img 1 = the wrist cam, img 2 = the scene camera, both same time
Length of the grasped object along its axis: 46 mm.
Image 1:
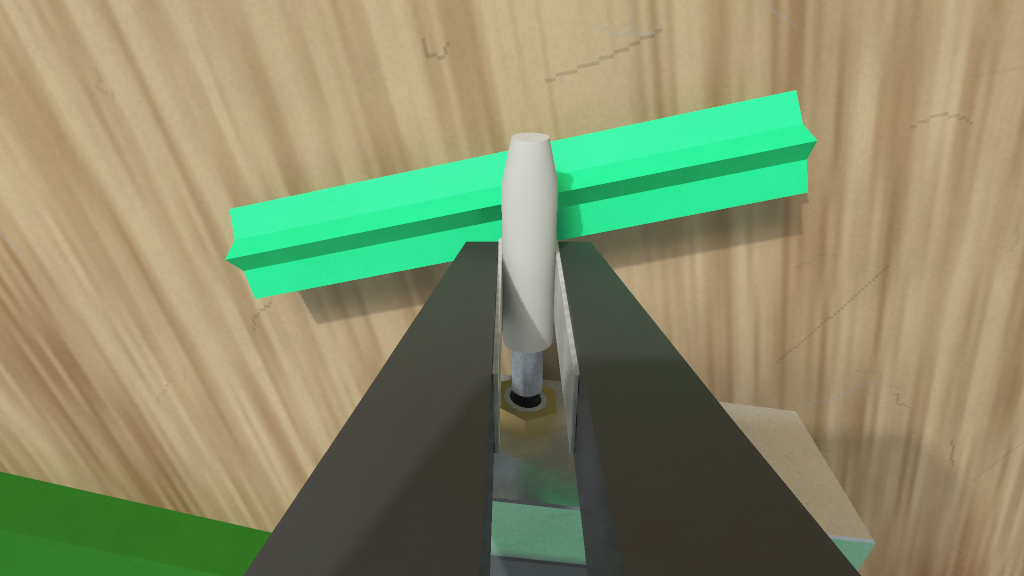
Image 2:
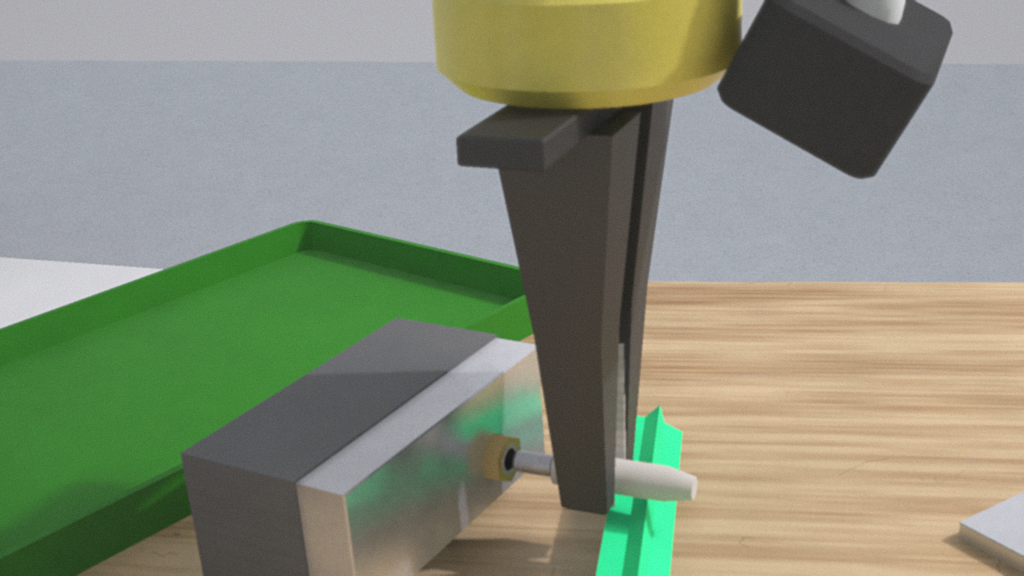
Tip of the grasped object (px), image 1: x=526, y=391
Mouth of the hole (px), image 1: x=525, y=397
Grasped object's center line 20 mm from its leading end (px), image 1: x=528, y=293
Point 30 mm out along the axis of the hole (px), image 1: x=556, y=250
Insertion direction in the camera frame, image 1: [-0.15, 0.86, 0.48]
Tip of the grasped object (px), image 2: x=515, y=460
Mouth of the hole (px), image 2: x=509, y=459
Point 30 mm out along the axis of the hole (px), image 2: x=617, y=483
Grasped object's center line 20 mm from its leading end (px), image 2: x=590, y=472
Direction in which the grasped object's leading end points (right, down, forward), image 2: [-0.93, -0.10, 0.36]
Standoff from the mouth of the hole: 1.5 mm
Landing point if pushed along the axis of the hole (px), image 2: x=509, y=459
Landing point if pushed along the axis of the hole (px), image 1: x=525, y=397

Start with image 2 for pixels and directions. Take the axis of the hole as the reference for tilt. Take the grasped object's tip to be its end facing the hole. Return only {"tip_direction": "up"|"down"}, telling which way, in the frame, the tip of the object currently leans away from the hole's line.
{"tip_direction": "down"}

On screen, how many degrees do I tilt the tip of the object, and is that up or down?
3°, up

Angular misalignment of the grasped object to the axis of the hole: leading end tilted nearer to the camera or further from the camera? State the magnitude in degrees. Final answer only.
8 degrees nearer
